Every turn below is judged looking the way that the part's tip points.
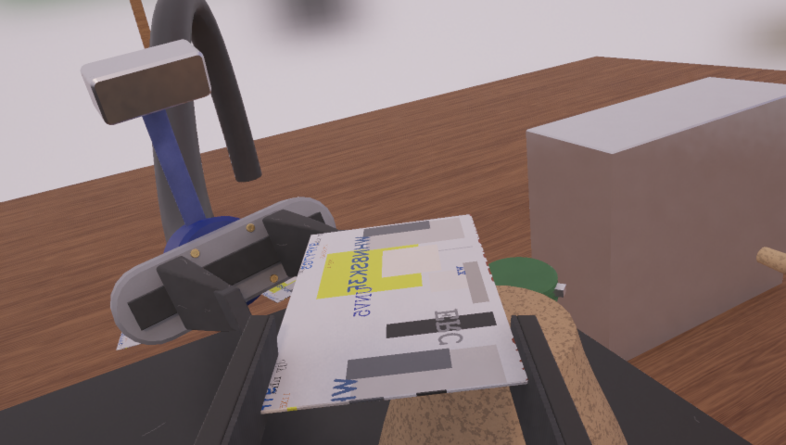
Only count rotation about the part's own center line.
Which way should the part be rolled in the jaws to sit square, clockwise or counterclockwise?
clockwise
